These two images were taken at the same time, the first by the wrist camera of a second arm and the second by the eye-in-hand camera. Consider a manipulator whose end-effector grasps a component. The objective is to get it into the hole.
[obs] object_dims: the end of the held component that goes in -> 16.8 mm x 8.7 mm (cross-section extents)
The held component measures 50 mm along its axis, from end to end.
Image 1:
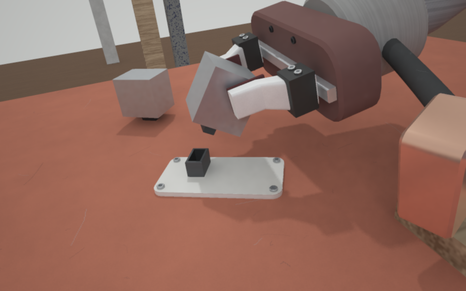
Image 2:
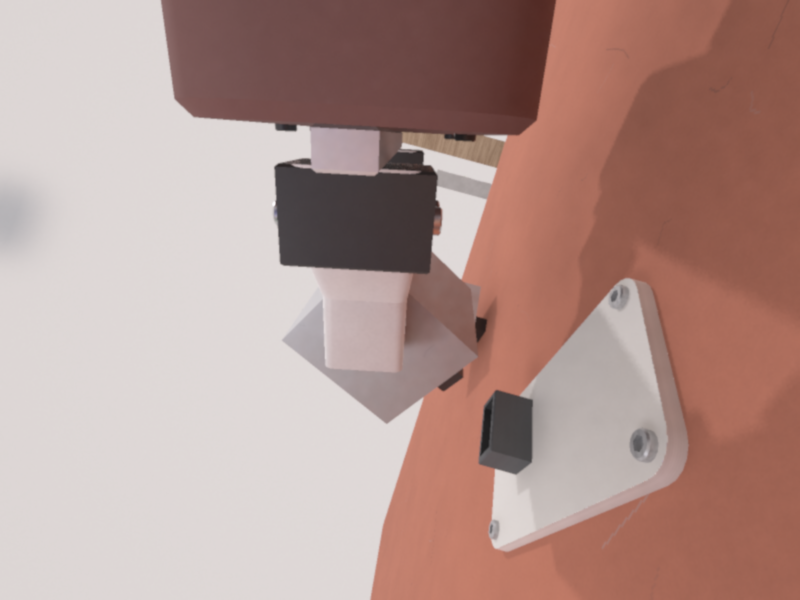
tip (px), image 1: [206, 129]
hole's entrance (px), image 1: [197, 154]
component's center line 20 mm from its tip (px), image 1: [216, 105]
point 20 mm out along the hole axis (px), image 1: [192, 130]
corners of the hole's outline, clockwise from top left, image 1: [194, 149], [205, 149], [199, 161], [187, 160]
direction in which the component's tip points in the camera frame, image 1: [-0.41, 0.84, 0.36]
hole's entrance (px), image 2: [486, 426]
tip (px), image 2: [453, 369]
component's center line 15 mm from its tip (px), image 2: [421, 341]
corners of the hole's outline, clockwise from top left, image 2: [493, 396], [489, 446], [479, 456], [484, 407]
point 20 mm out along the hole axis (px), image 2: [426, 409]
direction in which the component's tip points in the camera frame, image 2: [0.72, 0.65, 0.24]
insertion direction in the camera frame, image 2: [0.96, 0.27, -0.02]
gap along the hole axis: 14.5 mm
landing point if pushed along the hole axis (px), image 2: [495, 381]
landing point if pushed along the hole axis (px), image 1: [209, 145]
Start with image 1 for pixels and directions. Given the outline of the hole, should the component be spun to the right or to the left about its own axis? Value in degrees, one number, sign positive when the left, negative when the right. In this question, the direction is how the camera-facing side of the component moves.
23
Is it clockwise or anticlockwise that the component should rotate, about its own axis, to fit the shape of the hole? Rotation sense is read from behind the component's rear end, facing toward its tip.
clockwise
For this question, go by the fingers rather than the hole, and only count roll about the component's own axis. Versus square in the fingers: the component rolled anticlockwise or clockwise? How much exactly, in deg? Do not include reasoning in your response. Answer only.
clockwise, 7°
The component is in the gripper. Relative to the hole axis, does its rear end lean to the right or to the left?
right
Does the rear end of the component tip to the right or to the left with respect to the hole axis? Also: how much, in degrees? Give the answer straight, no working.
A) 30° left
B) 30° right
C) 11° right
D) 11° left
B
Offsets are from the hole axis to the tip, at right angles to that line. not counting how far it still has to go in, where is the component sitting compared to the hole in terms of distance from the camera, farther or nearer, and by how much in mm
farther, 10.9 mm
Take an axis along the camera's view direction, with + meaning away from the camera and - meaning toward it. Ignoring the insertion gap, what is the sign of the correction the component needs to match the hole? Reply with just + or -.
-
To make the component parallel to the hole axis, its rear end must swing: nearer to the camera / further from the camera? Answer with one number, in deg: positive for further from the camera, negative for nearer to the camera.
-1
